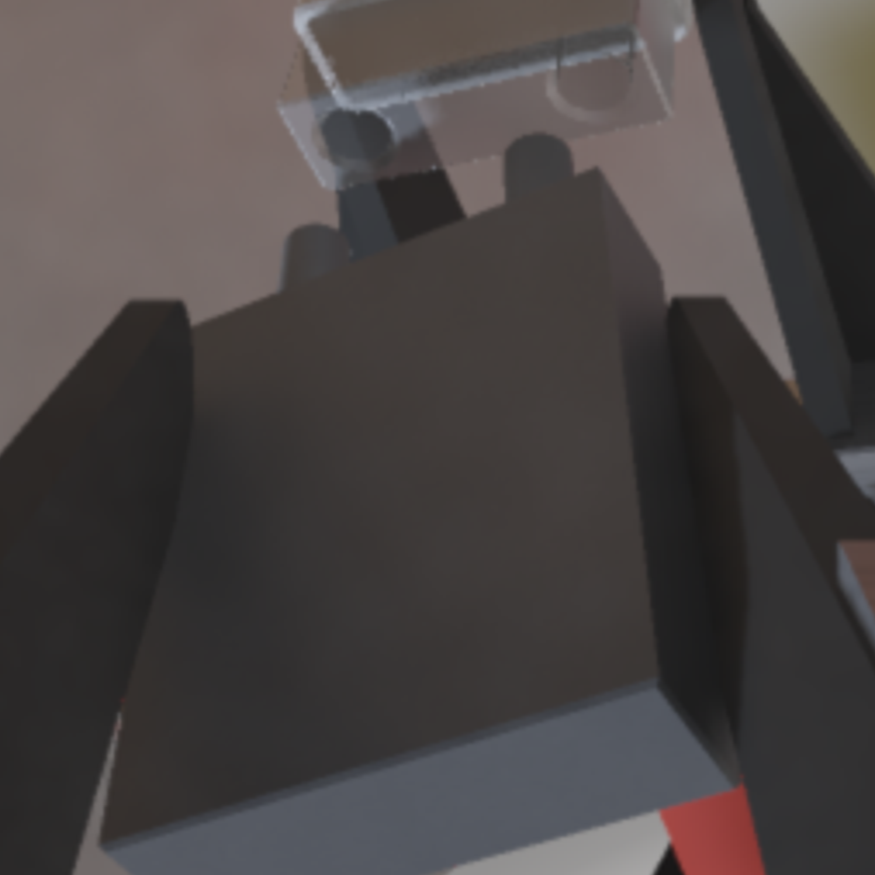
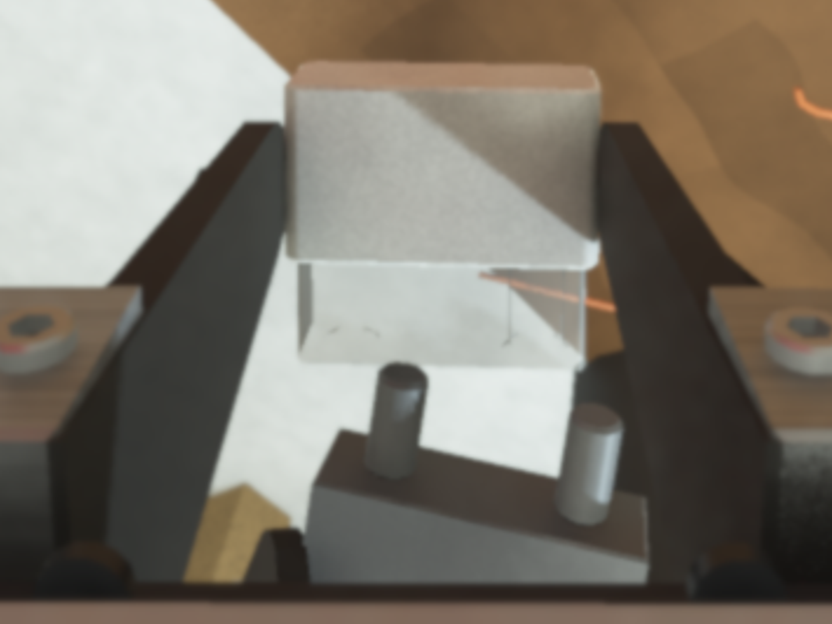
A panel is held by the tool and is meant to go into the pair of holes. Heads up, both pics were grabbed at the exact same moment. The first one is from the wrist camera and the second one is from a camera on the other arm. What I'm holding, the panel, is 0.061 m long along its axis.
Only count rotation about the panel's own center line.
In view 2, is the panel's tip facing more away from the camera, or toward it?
Toward
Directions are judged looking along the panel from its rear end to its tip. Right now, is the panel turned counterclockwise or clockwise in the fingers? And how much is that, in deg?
27° counterclockwise
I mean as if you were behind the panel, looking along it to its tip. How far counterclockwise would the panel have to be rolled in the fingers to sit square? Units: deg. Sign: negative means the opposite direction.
-27
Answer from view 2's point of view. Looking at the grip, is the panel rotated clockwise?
Yes
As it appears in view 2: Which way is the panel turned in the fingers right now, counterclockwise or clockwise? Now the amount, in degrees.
27° clockwise
